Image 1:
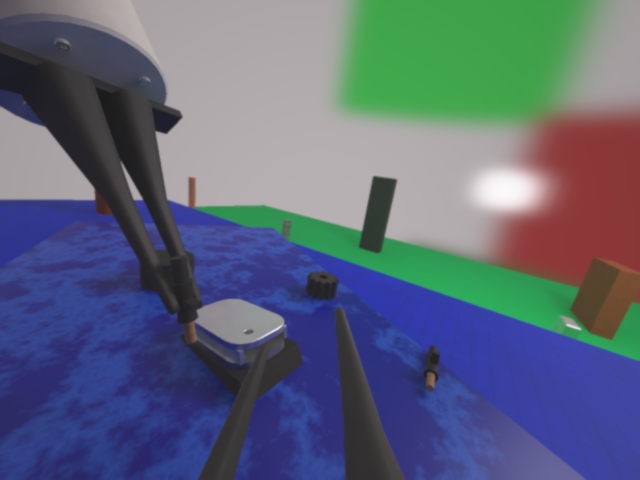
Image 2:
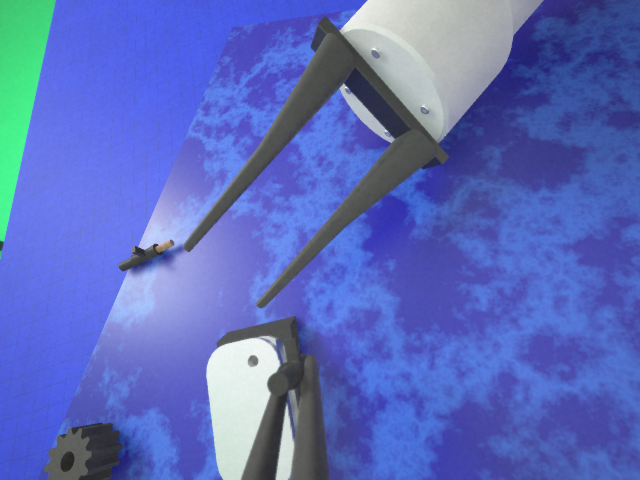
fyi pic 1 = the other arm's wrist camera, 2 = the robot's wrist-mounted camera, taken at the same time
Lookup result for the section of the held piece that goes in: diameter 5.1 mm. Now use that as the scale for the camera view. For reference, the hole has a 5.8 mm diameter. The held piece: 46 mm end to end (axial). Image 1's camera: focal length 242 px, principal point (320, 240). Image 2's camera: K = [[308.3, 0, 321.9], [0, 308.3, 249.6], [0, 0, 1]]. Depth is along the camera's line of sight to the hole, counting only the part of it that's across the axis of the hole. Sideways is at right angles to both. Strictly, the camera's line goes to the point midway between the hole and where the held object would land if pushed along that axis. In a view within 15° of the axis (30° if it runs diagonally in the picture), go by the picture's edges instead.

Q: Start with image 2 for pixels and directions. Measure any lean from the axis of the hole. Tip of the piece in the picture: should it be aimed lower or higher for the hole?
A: lower
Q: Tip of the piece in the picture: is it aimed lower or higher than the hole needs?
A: higher
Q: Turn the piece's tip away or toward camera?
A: toward
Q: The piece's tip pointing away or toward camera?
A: away
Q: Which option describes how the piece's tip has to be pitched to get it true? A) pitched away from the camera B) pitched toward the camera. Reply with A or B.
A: B
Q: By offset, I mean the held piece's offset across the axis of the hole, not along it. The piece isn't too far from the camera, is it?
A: No, it isn't.
